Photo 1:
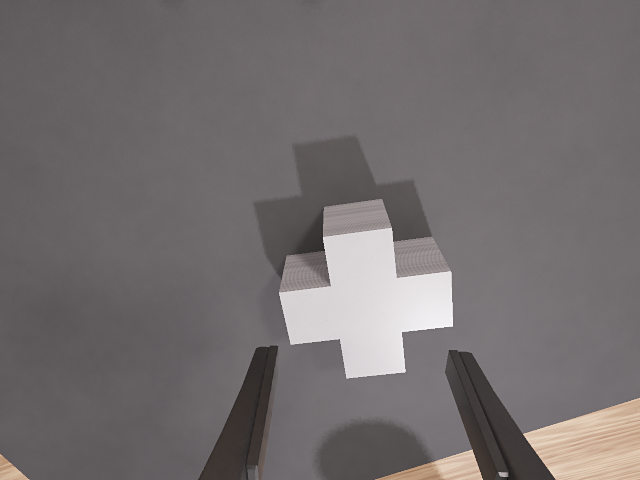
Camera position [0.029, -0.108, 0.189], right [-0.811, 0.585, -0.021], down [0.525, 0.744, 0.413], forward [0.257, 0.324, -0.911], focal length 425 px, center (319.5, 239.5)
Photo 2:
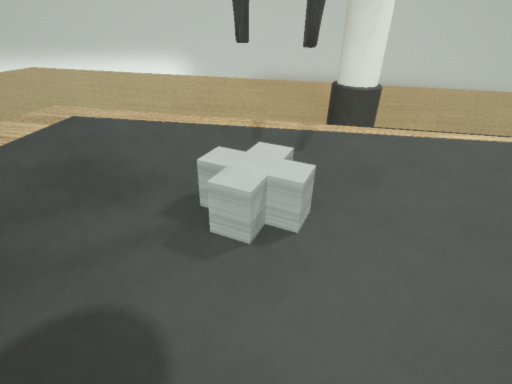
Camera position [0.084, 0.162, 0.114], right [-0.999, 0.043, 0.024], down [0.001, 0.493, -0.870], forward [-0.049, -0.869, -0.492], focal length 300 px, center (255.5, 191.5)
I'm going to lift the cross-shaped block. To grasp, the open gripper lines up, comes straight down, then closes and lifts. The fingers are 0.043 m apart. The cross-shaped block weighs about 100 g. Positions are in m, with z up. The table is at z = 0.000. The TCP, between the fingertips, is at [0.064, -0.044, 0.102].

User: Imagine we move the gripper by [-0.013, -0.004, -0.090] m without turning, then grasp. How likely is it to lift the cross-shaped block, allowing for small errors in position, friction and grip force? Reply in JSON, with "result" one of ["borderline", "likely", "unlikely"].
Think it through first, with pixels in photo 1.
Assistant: Open fingertips: [319, 202] and [417, 204]
Their height above the table: 0.012 m
Way in: clear.
The fingers overlap it by 0.023 m from their tips.
They meet a corner or a slope.
That's too steep for friction to hold.
Answer: {"result": "unlikely"}

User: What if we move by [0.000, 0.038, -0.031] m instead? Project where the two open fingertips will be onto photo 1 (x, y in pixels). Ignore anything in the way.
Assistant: [354, 369] and [477, 372]

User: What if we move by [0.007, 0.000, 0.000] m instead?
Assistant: [257, 369] and [421, 373]
